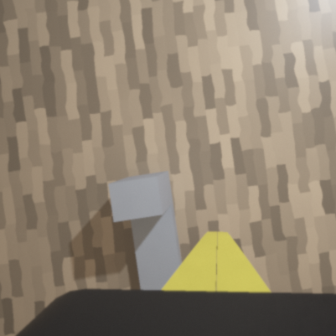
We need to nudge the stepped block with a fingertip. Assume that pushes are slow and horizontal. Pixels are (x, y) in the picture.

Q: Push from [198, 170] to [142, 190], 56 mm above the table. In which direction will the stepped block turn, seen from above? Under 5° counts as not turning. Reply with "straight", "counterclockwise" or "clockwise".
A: counterclockwise
